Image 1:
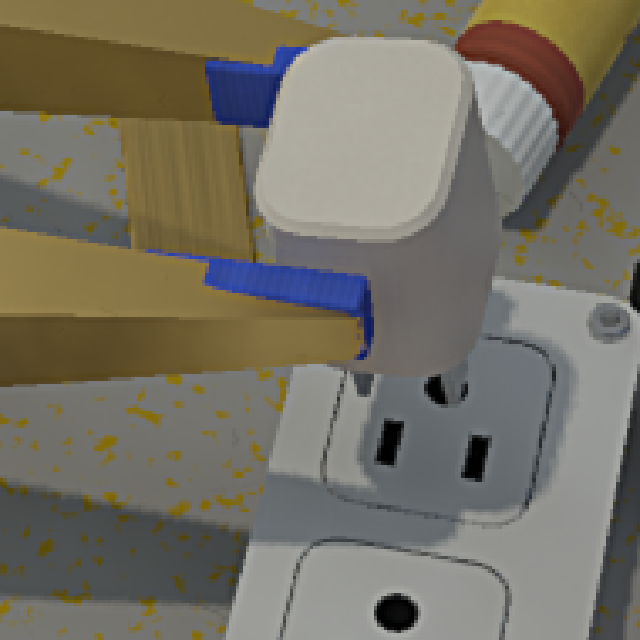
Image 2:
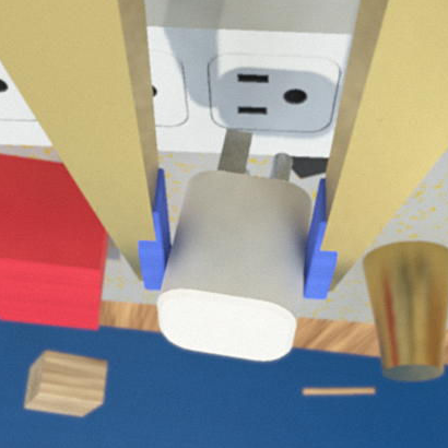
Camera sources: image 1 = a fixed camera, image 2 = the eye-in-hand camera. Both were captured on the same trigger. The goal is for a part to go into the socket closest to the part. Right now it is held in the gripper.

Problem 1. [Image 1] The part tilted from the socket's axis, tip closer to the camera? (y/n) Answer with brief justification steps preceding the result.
Tip at (421, 350)
50 mm back along its center line: (362, 133)
If it were straight, that would be at (443, 103)
The difference has a component of 30.2 px closer to the camera
At about 6.49 px/mm, that's 30.2 / 6.49 = 4.7 mm
Its rear end leans asin(4.7 / 50) = 5° that way, so its tip points farther from the camera
So: No
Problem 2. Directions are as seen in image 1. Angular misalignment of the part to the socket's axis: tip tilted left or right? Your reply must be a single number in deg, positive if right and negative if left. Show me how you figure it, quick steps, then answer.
Tip at (421, 350)
50 mm back along its center line: (362, 133)
If it were straight, that would be at (443, 103)
The difference has a component of 77.4 px left
At about 8.3 px/mm, that's 77.4 / 8.3 = 9.3 mm
Its rear end leans asin(9.3 / 50) = 11° that way, so its tip points right
So: 11
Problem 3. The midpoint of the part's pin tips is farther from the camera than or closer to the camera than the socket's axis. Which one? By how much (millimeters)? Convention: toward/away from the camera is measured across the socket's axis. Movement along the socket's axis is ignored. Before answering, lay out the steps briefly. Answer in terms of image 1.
Image 1: tip at (421, 350), socket at (439, 421)
Image 2: tip at (259, 154), socket at (272, 95)
Let g be the gap along the axis, d the offset away from image 1's camera, and s the offset to the right in image 1
s ≈ -3.5 mm
In image 1 it looks 9.3 mm out along the axis: 0.57 g + 0.82 d + 0.01 s = 9.3
In image 2 it looks 13.7 mm out along the axis: 0.79 g - 0.05 d + 0.61 s = 13.7
Solving: g = 19.9 mm, d = -2.4 mm
So: 2.4 mm closer
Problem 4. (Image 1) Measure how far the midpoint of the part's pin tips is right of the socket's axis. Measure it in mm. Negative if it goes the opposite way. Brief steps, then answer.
Tip at (421, 350), socket at (439, 421)
Gap along the axis ≈ 20.0 mm
Pushed straight in, it lands at (413, 432)
Its miss has a component of 24.2 px left
Scale that way ≈ 6.9 px/mm
Offset = 24.2 / 6.9 = 3.5 mm
So: -3.5
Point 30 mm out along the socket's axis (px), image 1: (452, 293)
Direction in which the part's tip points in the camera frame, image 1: [0.22, 0.36, 0.91]
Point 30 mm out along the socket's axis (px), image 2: (268, 197)
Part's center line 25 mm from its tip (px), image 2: (243, 234)
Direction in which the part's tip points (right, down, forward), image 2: [0.15, -0.85, 0.50]
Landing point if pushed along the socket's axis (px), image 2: (262, 87)
